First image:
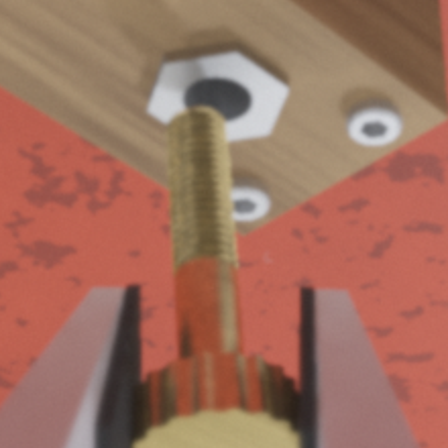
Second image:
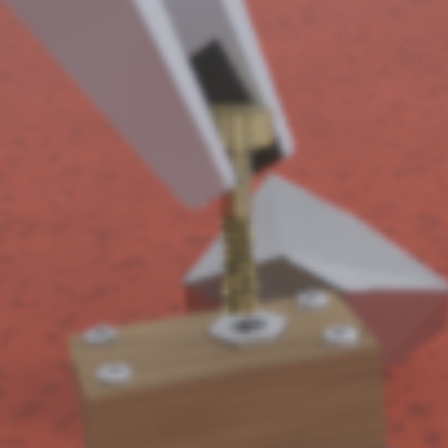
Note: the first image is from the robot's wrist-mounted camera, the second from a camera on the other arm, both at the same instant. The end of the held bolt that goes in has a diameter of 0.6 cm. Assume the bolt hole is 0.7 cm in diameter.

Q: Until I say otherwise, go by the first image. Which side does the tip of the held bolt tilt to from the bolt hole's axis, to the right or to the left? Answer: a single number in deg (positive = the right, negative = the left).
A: -5.7
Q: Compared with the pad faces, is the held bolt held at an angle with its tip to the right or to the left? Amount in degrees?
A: 5.7° left
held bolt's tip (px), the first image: [196, 125]
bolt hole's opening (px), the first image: [217, 100]
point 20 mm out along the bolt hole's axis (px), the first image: [208, 267]
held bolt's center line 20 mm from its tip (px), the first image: [207, 296]
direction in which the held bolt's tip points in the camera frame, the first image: [-0.10, -0.70, 0.71]
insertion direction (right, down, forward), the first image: [0.00, -0.70, 0.71]
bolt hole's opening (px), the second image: [248, 325]
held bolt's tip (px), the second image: [240, 312]
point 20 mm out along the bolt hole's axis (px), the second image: [237, 218]
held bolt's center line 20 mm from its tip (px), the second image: [235, 201]
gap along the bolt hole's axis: 3.2 mm
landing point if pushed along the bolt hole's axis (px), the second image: [242, 329]
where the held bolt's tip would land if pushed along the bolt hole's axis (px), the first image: [197, 100]
